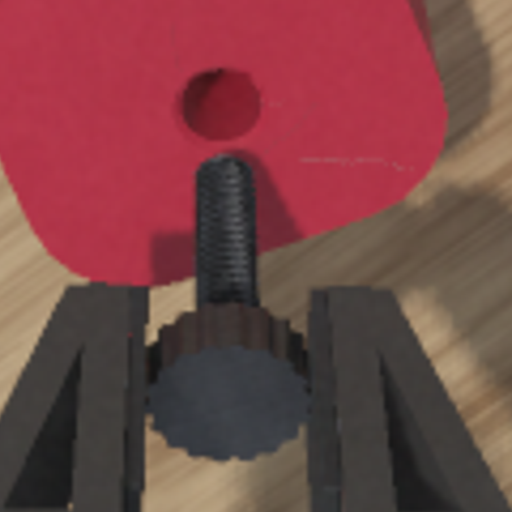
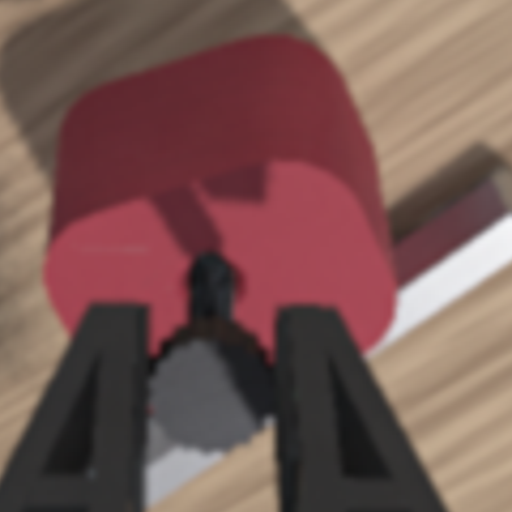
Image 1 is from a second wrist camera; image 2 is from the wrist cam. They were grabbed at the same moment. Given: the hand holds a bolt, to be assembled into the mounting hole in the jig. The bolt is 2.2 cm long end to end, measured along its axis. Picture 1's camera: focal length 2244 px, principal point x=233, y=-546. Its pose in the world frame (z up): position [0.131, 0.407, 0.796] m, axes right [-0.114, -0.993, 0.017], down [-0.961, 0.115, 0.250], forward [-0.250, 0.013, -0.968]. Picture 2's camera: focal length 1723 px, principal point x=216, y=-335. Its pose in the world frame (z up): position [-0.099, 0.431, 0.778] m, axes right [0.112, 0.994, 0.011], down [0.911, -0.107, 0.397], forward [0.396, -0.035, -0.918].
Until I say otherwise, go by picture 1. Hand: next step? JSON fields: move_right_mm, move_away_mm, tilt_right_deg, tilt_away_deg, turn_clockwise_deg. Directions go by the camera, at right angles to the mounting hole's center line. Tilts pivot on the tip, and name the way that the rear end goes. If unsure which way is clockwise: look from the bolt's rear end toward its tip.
{"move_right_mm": -0.1, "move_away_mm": -4.4, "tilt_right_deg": 0, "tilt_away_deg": -12, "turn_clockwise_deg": 0}
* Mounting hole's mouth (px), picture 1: x=221, y=109
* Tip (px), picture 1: x=224, y=176
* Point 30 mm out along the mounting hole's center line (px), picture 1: x=226, y=346
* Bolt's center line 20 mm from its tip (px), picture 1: x=227, y=382
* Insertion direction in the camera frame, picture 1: [-0.02, -0.25, 0.97]
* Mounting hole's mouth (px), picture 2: x=212, y=284
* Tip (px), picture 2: x=210, y=270
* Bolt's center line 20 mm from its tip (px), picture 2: x=211, y=384
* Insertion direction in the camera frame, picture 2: [-0.01, -0.40, 0.92]
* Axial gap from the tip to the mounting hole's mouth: 2.6 mm
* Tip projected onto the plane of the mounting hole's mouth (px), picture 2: x=210, y=252
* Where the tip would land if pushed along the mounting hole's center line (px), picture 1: x=224, y=157
